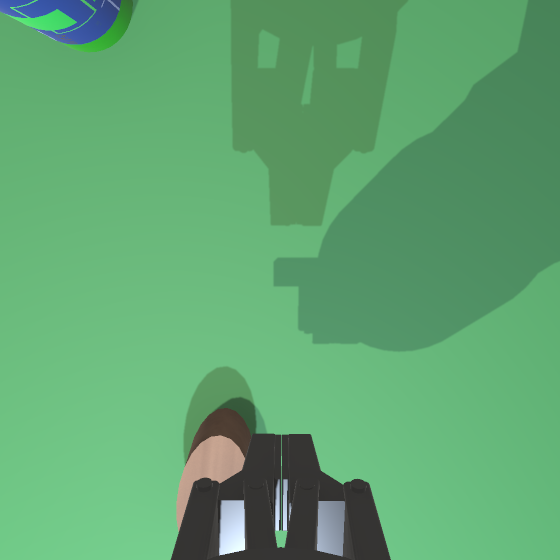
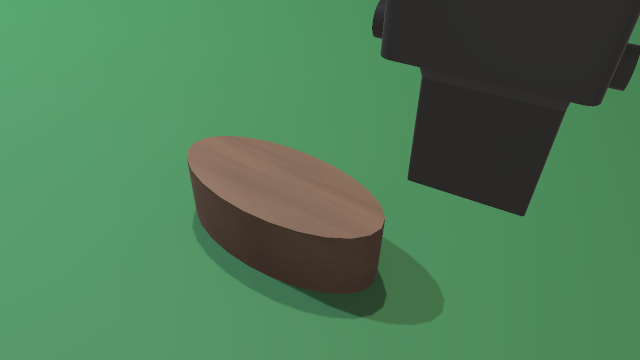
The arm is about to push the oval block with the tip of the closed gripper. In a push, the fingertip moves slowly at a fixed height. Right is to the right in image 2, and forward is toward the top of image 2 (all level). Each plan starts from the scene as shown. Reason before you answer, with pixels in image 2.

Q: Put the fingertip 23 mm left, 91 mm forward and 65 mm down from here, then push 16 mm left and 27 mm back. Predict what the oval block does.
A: Center of mass: [280, 209]
Path: [330, 157] to [287, 200]
The line of the push goes through the center of mass.
That leaves almost no lever to turn it.
Answer: It slides along with almost no turn.

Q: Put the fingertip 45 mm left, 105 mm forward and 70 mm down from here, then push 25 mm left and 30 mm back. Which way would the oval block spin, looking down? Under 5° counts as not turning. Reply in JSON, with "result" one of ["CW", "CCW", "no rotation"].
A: Center of mass: [280, 209]
Path: [278, 146] to [208, 188]
Looking along the push, its line passes 33 mm right of the center of mass.
Pushing on the right turns it counterclockwise.
Answer: {"result": "CCW"}

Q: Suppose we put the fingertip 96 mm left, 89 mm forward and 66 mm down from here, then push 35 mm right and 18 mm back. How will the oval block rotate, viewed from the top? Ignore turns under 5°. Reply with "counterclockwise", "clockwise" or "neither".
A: Center of mass: [280, 209]
Path: [149, 160] to [228, 190]
Looking along the push, its line passes 1 mm left of the center of mass.
That leaves almost no lever to turn it.
Answer: neither
